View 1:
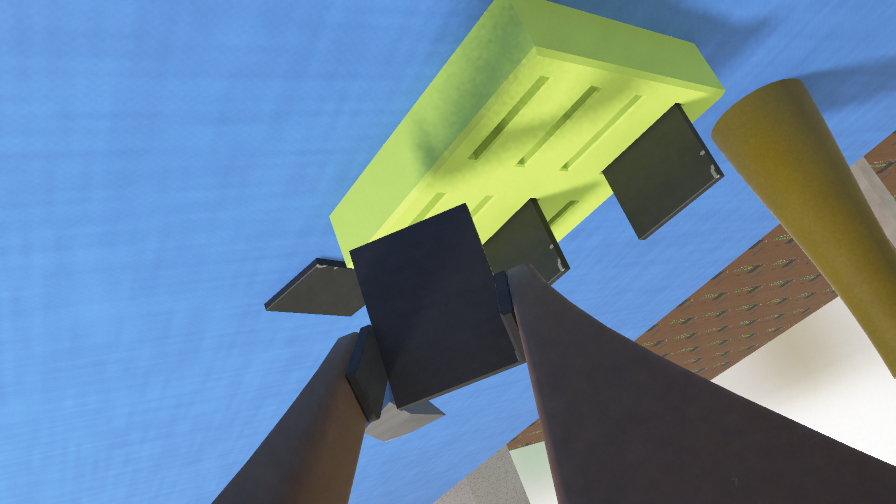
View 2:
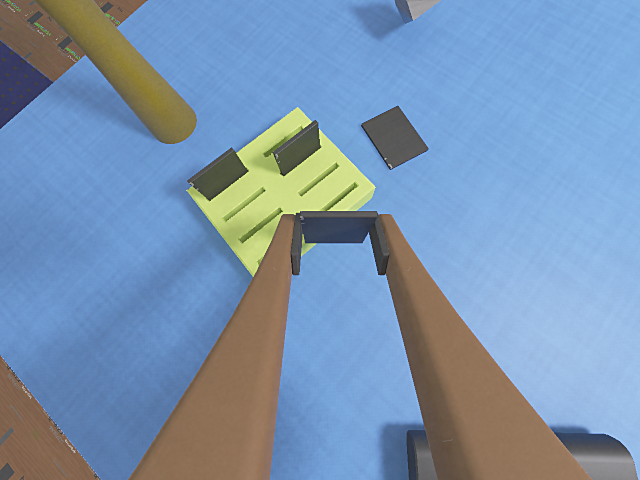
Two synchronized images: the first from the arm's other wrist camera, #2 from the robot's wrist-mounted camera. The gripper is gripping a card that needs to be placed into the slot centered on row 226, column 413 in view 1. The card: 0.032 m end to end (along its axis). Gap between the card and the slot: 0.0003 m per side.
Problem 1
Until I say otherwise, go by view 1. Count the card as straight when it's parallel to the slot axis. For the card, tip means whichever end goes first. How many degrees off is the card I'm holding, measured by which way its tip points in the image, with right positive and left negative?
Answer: 2.6°
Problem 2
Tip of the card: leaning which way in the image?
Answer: Right
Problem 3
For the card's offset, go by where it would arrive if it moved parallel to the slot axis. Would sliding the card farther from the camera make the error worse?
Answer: No
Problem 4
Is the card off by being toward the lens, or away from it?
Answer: Toward the lens, 23 mm.
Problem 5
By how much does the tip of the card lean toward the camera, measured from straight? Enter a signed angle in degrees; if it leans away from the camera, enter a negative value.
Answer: 2.7°
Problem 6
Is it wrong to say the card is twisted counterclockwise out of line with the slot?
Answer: Yes
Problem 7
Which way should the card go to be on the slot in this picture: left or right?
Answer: right
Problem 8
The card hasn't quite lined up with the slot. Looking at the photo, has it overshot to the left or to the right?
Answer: It has overshot to the left.
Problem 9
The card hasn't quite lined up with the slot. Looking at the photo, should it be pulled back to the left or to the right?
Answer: It should be pulled back to the right.
